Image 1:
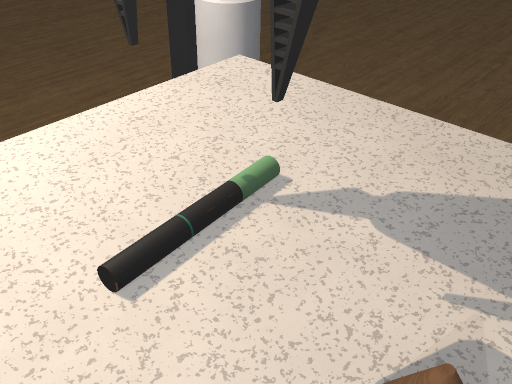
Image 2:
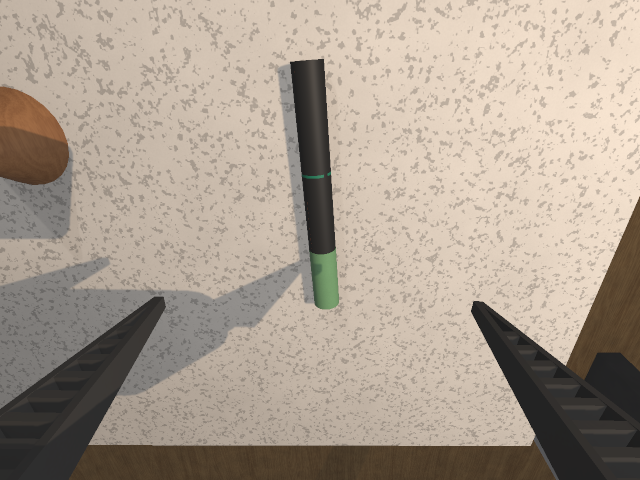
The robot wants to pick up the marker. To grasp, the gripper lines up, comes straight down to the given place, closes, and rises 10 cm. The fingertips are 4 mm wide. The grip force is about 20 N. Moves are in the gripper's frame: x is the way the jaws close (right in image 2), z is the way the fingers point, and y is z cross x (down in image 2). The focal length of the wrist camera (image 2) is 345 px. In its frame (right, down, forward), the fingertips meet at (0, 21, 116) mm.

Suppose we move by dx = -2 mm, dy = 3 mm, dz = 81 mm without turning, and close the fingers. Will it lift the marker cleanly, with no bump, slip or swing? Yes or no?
No

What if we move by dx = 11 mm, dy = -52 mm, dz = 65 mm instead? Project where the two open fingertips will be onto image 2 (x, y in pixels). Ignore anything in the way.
(228, 114) and (465, 118)

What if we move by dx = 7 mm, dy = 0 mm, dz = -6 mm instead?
(179, 313) and (501, 317)

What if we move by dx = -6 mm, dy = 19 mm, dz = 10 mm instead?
(170, 326) and (436, 330)

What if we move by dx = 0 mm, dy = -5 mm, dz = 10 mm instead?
(173, 272) and (464, 276)

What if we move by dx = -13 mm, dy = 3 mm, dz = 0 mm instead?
(127, 308) and (431, 312)

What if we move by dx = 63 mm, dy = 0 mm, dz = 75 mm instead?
(340, 216) and (535, 219)

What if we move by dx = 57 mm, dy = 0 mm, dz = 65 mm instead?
(330, 224) and (534, 227)
